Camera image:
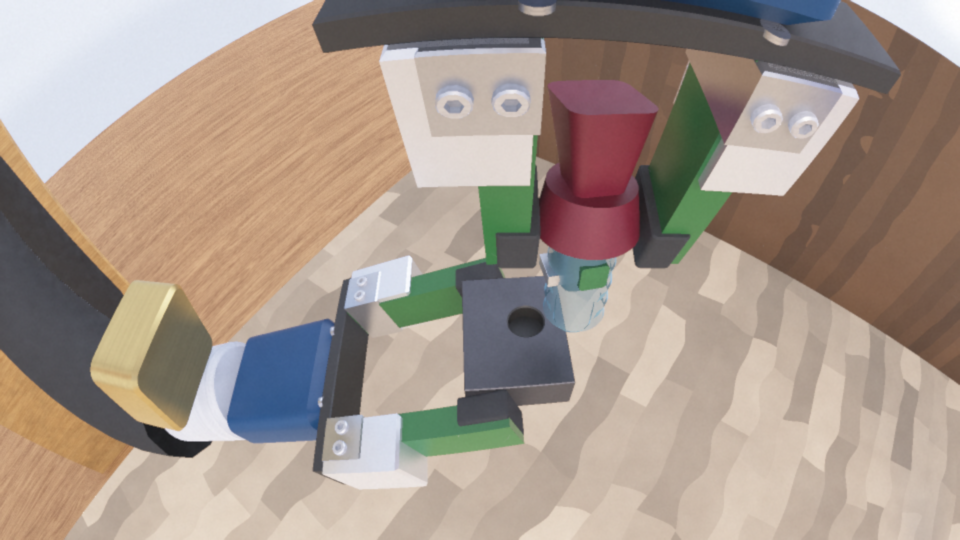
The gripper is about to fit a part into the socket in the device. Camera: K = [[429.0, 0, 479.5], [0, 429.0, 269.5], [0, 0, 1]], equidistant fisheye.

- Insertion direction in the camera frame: [0.05, 0.66, 0.75]
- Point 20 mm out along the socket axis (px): (528, 286)
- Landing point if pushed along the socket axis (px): (567, 338)
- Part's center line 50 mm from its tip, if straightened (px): (594, 202)

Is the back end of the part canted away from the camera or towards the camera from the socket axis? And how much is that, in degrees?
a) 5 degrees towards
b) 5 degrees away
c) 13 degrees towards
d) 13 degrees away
b
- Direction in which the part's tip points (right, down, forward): [0.05, 0.72, 0.69]
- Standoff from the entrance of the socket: 11.6 mm

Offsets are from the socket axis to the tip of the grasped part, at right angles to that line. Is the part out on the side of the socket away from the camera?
No
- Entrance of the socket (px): (525, 321)

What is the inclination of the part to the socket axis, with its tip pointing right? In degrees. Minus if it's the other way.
1

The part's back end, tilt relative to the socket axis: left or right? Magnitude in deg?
Left, 1 degree
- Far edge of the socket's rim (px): (528, 306)
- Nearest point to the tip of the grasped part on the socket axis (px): (527, 301)

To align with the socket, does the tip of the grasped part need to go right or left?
Left
